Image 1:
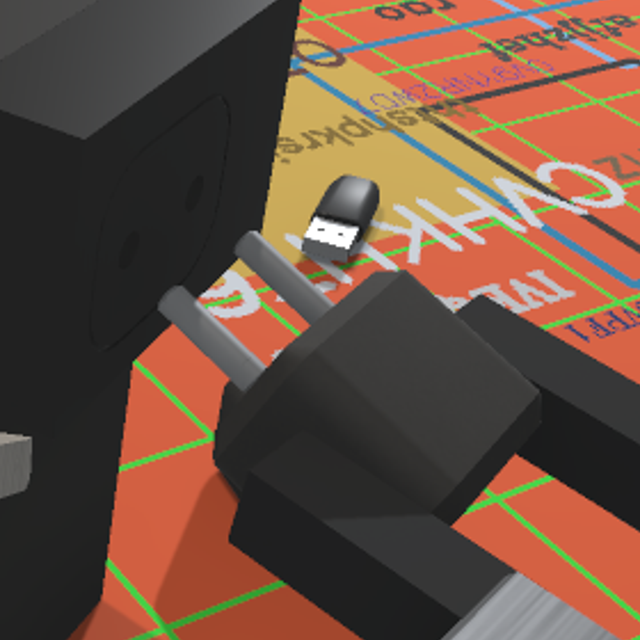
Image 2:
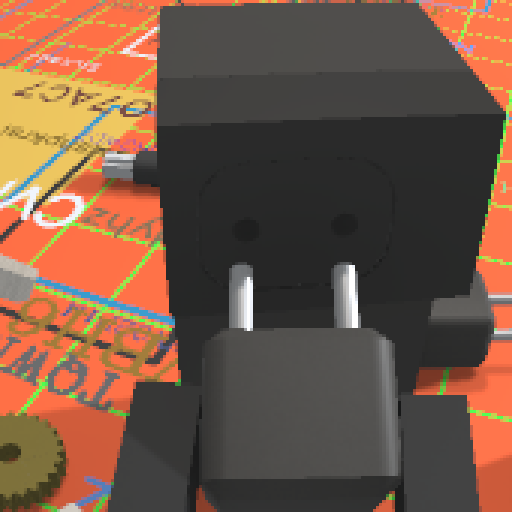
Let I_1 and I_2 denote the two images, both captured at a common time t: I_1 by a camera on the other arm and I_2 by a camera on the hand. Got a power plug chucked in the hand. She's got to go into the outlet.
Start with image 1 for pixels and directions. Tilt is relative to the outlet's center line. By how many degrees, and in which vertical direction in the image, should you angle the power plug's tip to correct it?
23° down
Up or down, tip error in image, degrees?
Up 23°
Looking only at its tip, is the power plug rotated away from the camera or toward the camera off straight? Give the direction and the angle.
Toward the camera, 9°
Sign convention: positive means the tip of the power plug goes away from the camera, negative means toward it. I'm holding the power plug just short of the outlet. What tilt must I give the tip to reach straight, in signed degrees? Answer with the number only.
9
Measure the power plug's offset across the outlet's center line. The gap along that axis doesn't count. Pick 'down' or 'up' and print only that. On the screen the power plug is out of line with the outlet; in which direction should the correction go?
up
